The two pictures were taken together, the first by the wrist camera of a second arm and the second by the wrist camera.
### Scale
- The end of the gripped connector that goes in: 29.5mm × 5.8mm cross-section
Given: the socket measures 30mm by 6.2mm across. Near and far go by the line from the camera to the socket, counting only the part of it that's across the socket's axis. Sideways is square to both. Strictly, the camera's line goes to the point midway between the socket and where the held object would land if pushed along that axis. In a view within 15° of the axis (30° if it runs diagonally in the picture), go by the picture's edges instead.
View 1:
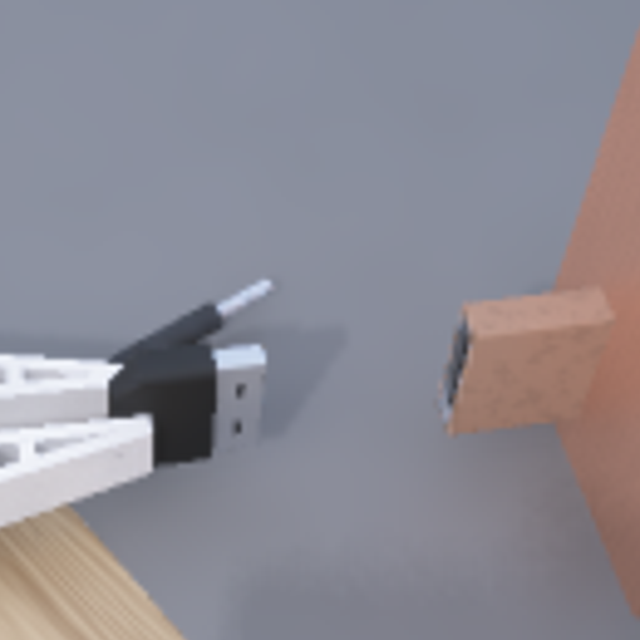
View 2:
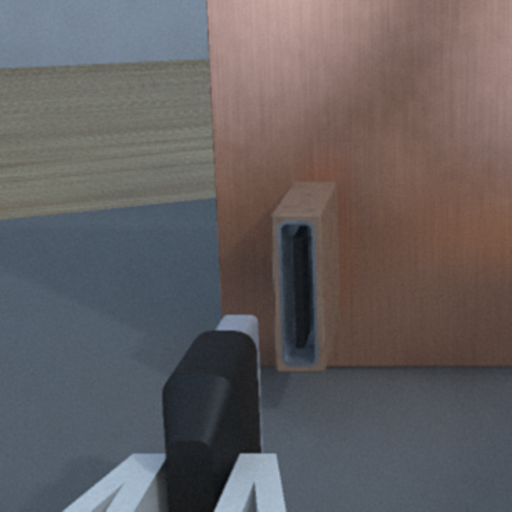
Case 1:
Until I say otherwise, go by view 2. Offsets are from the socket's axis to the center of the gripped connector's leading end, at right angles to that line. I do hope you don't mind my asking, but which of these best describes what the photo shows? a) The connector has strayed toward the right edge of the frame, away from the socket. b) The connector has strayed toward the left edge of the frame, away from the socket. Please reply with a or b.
b

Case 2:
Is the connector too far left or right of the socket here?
left

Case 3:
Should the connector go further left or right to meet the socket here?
right

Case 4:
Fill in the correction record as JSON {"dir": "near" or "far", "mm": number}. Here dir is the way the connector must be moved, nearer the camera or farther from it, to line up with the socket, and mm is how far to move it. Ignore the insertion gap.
{"dir": "near", "mm": 4}

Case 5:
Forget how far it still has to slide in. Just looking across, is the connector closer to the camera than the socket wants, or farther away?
farther away

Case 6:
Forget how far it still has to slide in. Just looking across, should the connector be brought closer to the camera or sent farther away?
closer
